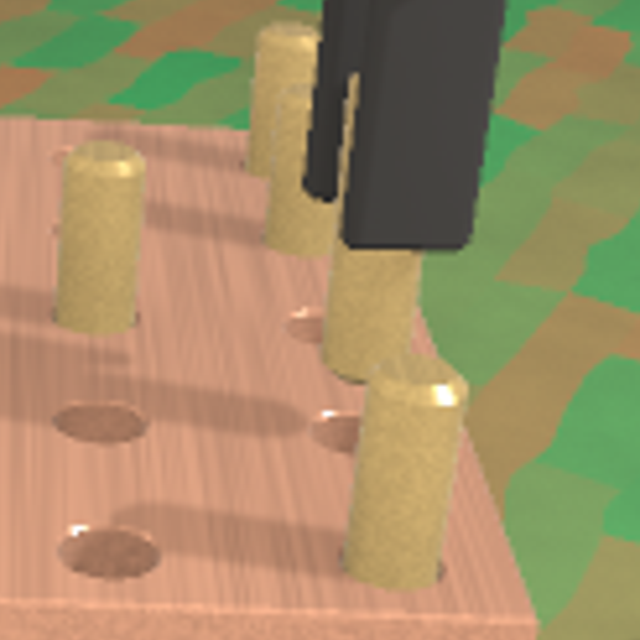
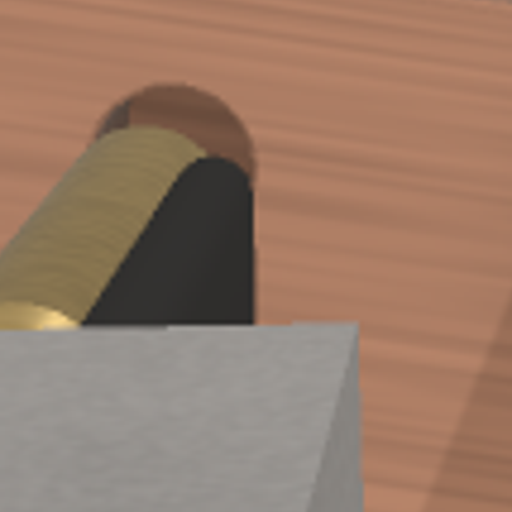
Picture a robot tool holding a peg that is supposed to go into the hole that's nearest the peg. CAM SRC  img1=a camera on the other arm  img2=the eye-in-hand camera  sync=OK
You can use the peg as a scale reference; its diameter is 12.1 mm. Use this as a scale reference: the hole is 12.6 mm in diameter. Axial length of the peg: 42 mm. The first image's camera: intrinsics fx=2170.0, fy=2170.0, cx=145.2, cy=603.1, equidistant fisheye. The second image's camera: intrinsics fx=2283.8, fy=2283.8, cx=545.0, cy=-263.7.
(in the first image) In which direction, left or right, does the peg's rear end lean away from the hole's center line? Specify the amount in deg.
Left, 1 deg
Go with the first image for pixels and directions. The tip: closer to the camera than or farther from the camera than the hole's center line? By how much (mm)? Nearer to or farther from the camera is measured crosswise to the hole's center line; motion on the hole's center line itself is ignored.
0.0 mm
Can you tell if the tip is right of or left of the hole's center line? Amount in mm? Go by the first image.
0.0 mm
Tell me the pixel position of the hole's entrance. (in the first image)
(354, 433)
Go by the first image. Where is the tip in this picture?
(363, 371)
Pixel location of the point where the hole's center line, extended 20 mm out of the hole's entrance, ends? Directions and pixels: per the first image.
(372, 300)
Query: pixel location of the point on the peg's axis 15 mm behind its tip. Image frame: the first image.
(375, 270)
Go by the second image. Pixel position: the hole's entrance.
(170, 169)
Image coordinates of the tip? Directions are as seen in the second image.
(149, 202)
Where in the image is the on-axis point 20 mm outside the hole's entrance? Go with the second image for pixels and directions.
(120, 244)
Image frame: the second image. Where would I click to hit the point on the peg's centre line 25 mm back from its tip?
(75, 315)
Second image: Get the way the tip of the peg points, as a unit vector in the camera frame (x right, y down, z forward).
[0.01, -0.08, 1.00]
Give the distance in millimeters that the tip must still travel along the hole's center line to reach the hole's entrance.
9.4 mm
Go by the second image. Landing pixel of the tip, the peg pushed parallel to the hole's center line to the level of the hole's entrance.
(171, 169)
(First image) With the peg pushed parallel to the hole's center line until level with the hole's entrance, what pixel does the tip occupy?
(354, 433)
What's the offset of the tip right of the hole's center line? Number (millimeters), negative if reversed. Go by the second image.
0.0
